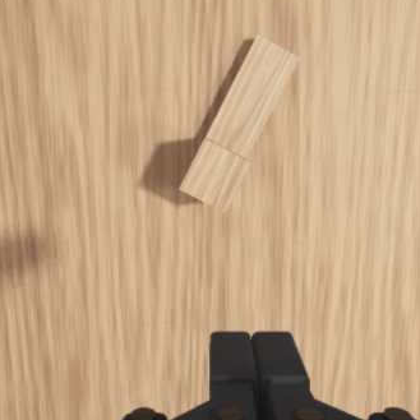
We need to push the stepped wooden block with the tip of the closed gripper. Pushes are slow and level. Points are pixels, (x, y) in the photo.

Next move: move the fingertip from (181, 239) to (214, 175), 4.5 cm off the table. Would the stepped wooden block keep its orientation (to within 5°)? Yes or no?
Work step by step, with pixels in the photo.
In the photo, it goes mostly up.
The center of mass is at (228, 145).
The push's line passes through the center of mass.
Pushing up, through the center of mass, slides it with almost no turn.
Answer: Yes
